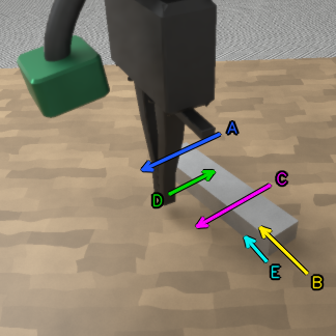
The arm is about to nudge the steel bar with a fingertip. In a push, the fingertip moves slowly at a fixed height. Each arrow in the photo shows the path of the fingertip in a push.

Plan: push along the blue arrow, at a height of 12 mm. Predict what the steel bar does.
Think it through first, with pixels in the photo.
The push goes from (219, 134) to (143, 169).
In the photo, it goes mostly left.
The center of mass is at (222, 192).
The push's line passes above the center of mass.
Pushing left, above the center of mass, turns it counterclockwise.
Answer: It slides, and turns counterclockwise by about 35° (seen from above).
